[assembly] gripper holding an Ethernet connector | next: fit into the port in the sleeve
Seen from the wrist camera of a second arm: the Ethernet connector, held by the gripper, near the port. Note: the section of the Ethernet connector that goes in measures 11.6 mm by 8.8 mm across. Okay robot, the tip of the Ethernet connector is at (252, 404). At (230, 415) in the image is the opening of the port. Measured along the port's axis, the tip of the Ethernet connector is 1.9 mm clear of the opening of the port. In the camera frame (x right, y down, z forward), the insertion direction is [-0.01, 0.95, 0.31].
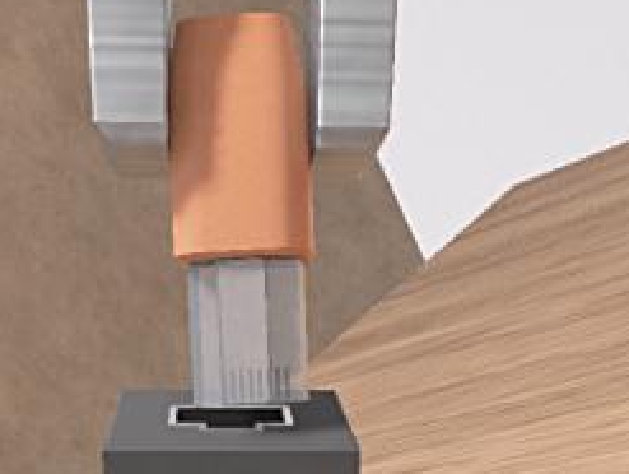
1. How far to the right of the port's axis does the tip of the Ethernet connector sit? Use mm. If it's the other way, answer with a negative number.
2
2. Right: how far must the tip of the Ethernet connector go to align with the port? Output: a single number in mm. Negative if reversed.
-2
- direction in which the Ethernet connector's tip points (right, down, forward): [0.04, 1.00, 0.08]
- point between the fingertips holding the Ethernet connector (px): (240, 164)
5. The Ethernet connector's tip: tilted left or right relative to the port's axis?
right
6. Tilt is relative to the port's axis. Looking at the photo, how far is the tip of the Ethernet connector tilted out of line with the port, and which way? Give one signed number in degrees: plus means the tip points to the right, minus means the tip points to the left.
2.9°
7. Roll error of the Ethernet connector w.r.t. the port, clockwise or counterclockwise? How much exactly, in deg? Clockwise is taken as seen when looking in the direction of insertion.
clockwise, 8.9°
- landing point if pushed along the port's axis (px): (252, 422)
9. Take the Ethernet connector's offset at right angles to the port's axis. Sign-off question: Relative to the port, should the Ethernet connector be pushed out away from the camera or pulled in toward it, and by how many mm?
Out away from the camera, 3 mm
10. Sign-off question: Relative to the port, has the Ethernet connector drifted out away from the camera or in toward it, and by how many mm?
In toward the camera, 3 mm
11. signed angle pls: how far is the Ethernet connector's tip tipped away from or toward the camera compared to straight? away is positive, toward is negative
-13.6°
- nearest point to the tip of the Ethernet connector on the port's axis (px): (230, 398)
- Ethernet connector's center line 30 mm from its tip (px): (239, 118)
